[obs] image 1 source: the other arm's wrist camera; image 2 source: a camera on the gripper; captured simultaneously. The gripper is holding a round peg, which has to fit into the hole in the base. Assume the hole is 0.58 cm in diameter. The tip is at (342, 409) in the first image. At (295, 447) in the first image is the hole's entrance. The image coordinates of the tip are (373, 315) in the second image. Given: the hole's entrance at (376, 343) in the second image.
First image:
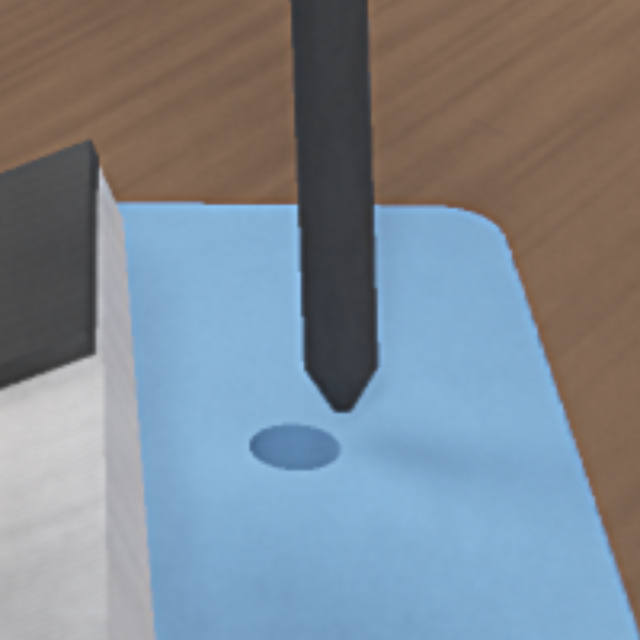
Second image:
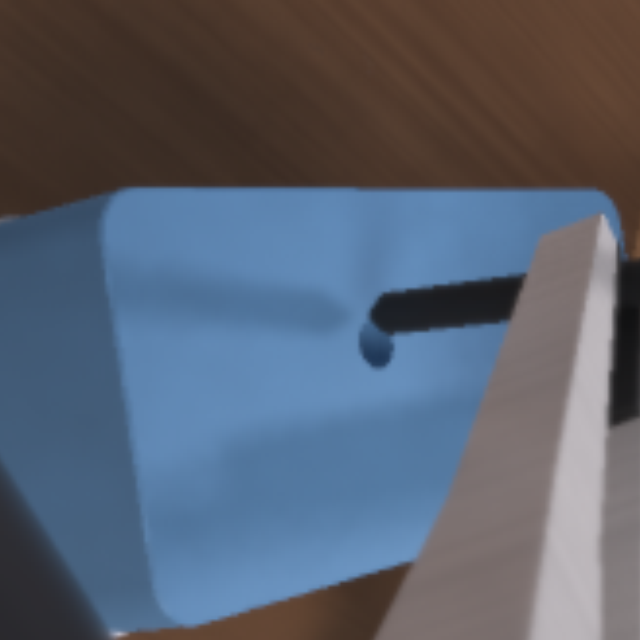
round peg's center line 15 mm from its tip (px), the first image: (335, 182)
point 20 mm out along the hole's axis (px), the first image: (309, 157)
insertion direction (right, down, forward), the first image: [-0.03, 0.93, 0.36]
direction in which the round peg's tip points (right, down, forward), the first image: [0.04, 0.98, 0.21]
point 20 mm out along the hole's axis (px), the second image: (518, 315)
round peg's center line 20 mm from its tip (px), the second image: (499, 299)
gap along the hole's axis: 1.7 mm
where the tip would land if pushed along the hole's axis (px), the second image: (361, 317)
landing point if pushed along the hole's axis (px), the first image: (341, 432)
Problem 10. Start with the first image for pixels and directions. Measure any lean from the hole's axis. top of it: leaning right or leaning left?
left
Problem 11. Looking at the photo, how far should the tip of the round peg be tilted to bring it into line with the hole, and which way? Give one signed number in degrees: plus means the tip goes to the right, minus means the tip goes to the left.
-5°
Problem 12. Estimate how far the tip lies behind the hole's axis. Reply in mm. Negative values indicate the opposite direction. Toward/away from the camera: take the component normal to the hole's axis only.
2.1
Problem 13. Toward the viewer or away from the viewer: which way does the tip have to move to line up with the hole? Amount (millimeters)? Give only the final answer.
2.1 mm toward
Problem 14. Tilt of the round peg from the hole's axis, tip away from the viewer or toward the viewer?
toward
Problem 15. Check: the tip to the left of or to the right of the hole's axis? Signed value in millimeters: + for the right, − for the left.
2.9
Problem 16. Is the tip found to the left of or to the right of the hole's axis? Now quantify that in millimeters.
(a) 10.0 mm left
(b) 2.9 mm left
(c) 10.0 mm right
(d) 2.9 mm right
d
